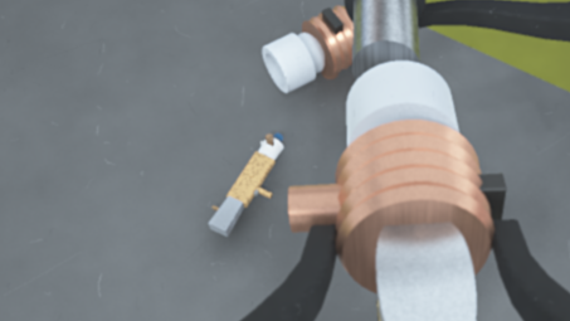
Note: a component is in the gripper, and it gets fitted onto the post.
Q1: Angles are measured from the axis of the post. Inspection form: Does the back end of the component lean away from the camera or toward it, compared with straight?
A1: The back end leans 9° toward the camera.
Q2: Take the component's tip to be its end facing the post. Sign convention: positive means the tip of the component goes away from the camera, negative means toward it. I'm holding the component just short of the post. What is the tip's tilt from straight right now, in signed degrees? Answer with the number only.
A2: 9
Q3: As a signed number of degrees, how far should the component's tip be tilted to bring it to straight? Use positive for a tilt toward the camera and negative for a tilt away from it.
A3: +9°
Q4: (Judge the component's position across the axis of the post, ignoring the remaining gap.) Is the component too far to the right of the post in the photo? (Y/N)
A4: Y
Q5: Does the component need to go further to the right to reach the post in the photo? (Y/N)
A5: N
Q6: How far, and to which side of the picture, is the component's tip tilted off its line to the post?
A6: 3° to the left
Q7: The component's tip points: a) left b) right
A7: a
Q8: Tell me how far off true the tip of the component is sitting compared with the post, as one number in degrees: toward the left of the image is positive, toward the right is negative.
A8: 3°
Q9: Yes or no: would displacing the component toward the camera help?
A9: No
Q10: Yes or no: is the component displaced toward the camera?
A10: Yes
